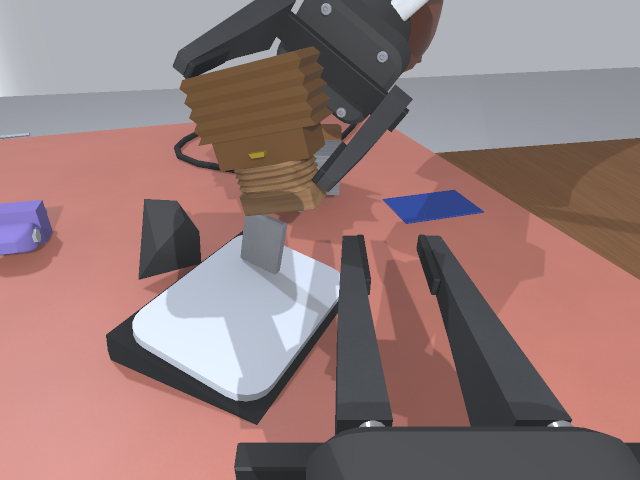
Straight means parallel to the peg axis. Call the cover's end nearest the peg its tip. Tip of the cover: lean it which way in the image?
Left
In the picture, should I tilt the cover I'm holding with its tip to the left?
Yes
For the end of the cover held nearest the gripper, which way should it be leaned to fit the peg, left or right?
right
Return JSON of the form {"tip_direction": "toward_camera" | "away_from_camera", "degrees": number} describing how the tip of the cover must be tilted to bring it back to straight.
{"tip_direction": "away_from_camera", "degrees": 12}
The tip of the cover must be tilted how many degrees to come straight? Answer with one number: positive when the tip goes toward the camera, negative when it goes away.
-12°
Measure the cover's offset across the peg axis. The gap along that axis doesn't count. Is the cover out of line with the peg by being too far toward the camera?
Yes
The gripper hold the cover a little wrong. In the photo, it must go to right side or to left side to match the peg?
Left side
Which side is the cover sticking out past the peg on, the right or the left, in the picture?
right
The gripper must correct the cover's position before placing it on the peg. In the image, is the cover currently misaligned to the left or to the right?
To the right
